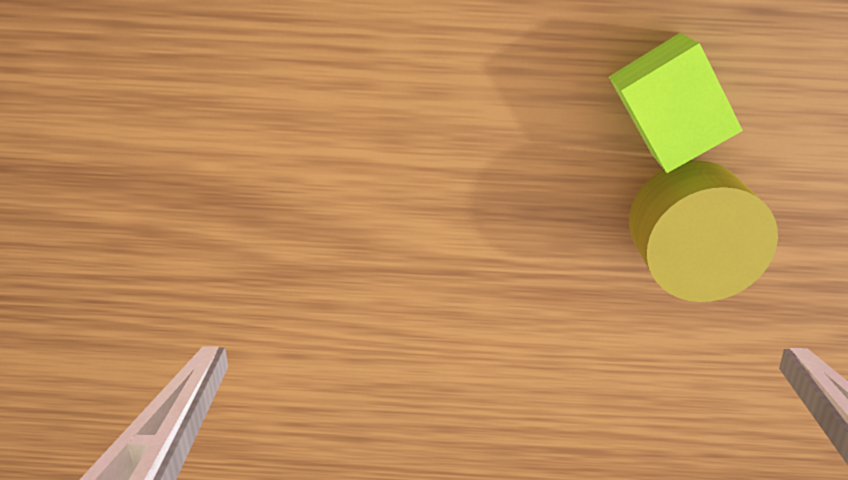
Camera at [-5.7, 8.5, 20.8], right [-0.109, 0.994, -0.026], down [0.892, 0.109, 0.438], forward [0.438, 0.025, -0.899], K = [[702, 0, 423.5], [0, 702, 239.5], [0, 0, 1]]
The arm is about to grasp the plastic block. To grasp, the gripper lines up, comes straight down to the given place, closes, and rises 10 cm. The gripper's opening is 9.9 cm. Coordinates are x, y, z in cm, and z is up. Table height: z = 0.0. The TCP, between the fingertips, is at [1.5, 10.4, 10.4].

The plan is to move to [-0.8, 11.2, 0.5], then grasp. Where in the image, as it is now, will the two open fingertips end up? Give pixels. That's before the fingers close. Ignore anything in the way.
[347, 97] and [687, 94]

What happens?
A finger hits the plastic block on the way in.

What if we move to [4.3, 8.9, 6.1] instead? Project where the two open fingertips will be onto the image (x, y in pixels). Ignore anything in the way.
[218, 342] and [613, 343]

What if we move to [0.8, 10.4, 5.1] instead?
[286, 204] and [697, 203]

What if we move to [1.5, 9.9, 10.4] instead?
[199, 353] and [752, 355]

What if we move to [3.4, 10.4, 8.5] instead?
[251, 375] and [715, 377]

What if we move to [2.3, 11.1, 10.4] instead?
[265, 396] and [807, 399]
